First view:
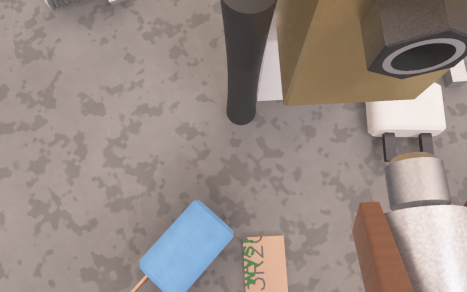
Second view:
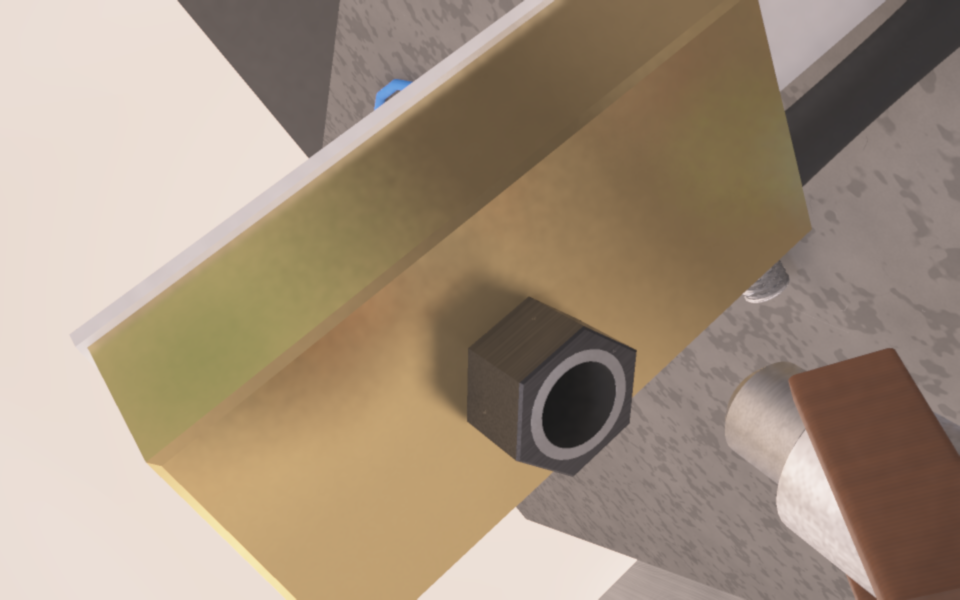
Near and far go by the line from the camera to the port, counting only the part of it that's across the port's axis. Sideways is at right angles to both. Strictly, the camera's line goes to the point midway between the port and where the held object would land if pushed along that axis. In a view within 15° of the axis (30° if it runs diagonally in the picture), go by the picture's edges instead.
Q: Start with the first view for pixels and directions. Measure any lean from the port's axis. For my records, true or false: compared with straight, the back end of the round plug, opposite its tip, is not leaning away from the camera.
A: True
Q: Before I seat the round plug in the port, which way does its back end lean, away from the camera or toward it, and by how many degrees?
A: Toward the camera, by 6 degrees.
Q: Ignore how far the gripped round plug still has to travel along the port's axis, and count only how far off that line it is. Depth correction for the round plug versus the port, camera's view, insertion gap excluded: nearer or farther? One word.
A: nearer
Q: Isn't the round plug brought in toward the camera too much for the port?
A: No
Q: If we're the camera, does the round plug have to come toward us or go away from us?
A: toward us
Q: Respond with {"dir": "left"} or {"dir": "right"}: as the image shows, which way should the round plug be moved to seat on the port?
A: {"dir": "right"}
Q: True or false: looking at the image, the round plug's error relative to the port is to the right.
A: False
